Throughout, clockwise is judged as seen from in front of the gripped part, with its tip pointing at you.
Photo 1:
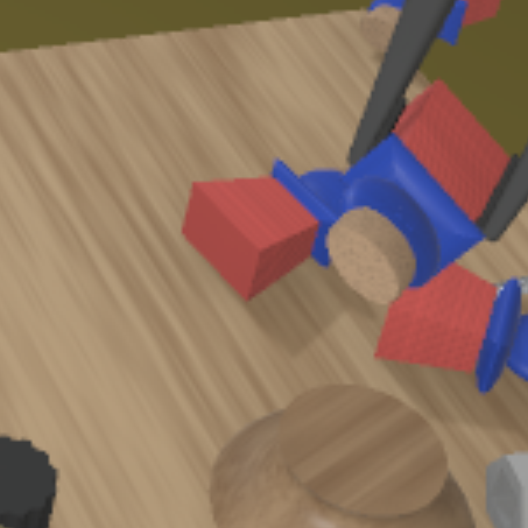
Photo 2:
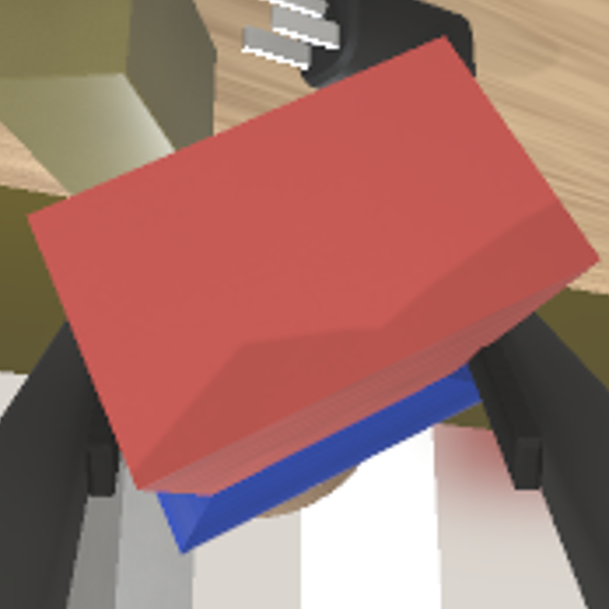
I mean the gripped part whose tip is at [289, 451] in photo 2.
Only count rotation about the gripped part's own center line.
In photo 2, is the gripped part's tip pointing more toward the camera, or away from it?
Away

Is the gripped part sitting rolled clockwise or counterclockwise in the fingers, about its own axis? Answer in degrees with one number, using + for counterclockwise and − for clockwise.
-25

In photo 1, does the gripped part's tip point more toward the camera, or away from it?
Toward

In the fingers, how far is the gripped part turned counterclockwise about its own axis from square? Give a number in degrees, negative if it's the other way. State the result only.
-25
